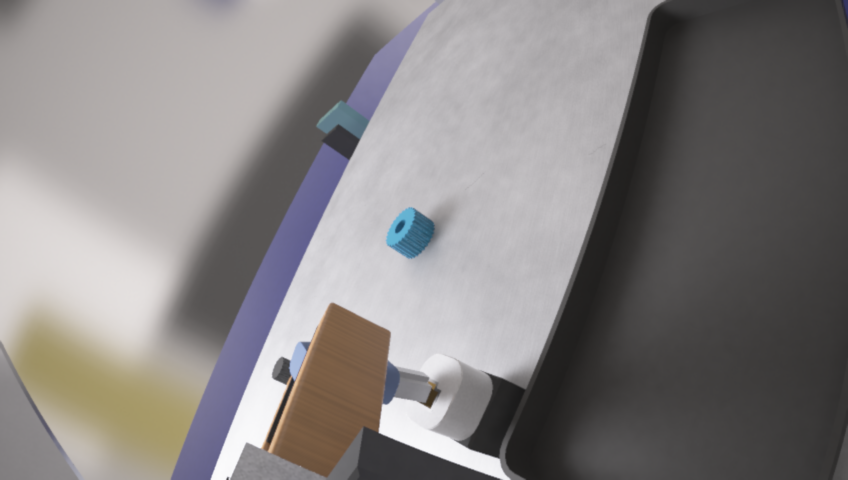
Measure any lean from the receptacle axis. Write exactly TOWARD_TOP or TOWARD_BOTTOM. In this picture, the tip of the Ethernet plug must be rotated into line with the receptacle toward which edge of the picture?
TOWARD_BOTTOM

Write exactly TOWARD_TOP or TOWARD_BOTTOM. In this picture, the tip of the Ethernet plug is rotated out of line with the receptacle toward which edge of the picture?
TOWARD_TOP

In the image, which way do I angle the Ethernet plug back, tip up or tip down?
Tip down

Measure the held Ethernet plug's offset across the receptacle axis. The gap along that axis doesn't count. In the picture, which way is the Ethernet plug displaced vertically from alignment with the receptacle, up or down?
Up

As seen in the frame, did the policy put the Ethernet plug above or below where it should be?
Above

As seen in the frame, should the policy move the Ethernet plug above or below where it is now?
Below

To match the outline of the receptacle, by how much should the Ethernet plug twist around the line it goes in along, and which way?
Anticlockwise, 9°.

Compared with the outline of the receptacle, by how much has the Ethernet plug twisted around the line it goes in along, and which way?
Clockwise, 9°.

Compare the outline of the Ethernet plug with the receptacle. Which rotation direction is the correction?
Counterclockwise
